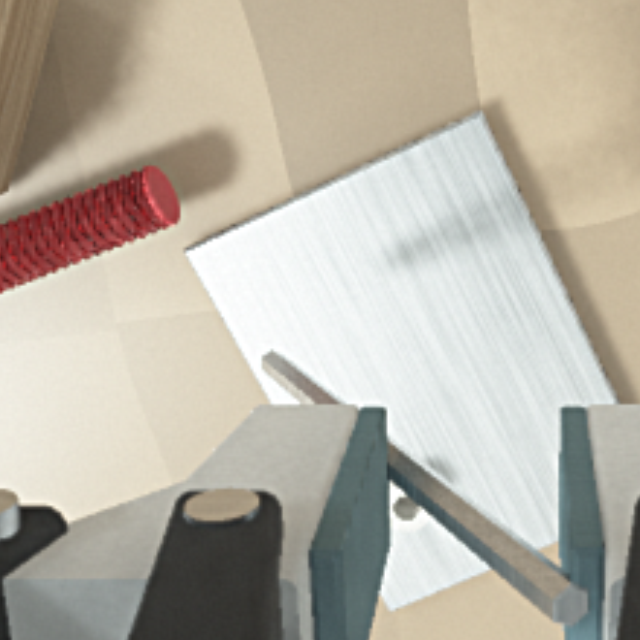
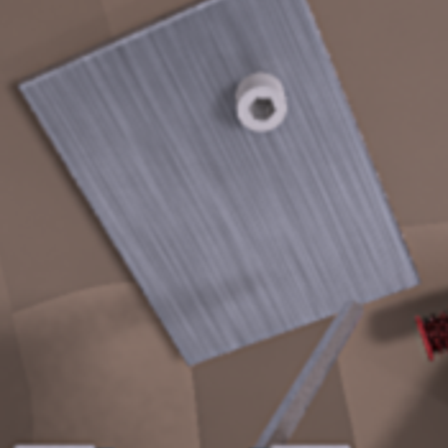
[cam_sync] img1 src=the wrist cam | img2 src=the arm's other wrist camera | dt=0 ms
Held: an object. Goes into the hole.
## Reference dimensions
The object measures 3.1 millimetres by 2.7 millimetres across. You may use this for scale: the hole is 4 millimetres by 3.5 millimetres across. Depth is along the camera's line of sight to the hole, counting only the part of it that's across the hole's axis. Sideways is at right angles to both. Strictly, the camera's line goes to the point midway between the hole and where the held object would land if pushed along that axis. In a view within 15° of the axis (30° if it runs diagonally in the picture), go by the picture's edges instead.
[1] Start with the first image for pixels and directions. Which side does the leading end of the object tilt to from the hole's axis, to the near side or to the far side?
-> Far side
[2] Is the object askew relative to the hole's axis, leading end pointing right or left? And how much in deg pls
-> Left, 25 deg
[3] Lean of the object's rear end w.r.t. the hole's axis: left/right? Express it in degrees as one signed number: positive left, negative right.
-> -25
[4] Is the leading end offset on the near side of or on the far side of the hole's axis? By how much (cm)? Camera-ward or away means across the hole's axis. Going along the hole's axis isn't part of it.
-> Near side, 1.83 cm
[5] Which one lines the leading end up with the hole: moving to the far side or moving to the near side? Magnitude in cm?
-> Far side, 1.83 cm
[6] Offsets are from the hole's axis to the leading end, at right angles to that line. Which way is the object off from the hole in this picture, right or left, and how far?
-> Left, 21.5 mm
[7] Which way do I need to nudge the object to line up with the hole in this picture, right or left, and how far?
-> Right, 21.5 mm
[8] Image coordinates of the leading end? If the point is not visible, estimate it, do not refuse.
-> (271, 361)
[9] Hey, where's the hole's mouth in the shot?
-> (406, 508)
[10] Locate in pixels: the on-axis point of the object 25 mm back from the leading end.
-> (347, 423)
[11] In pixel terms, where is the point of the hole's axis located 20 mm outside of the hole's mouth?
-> (388, 588)
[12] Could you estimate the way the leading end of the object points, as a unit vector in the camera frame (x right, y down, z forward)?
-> [-0.49, -0.20, 0.85]
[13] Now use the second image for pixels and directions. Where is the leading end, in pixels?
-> (354, 307)
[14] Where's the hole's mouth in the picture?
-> (262, 109)
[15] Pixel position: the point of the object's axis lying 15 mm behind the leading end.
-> (313, 373)
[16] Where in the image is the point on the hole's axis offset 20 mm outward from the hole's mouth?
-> (273, 180)
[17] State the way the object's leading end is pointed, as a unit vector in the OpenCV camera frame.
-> [0.48, -0.53, 0.70]
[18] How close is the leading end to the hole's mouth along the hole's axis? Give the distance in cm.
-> 1.26 cm
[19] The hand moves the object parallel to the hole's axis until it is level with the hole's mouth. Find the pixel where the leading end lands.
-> (341, 257)
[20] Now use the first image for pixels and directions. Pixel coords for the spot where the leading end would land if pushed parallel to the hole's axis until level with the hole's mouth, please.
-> (293, 327)
